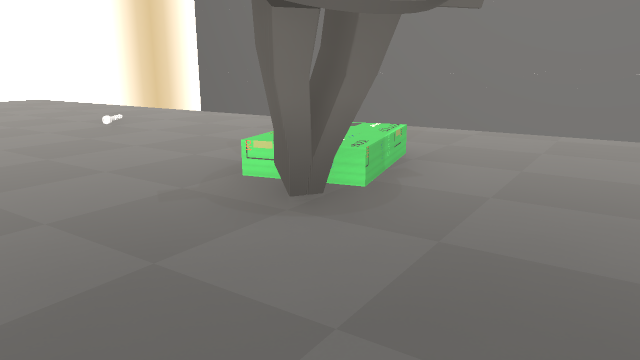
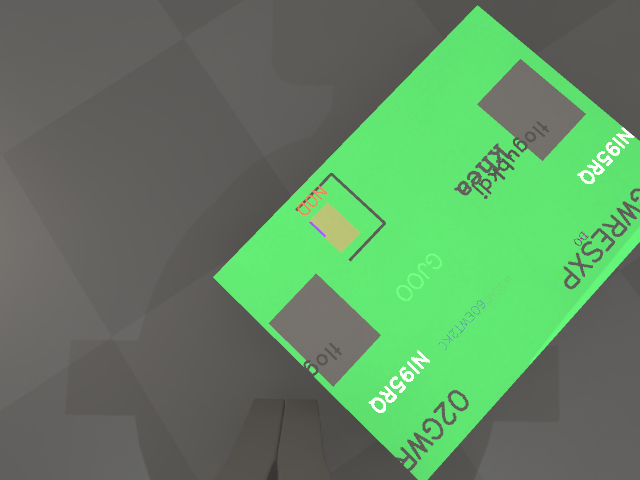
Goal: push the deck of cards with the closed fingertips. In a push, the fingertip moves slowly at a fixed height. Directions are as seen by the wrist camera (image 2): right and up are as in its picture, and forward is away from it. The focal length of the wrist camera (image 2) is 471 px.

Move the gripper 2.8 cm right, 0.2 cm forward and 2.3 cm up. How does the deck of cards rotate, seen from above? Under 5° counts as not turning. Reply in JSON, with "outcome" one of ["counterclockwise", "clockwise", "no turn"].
{"outcome": "counterclockwise"}

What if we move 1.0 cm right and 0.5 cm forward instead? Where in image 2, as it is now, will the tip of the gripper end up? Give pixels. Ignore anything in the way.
(329, 433)
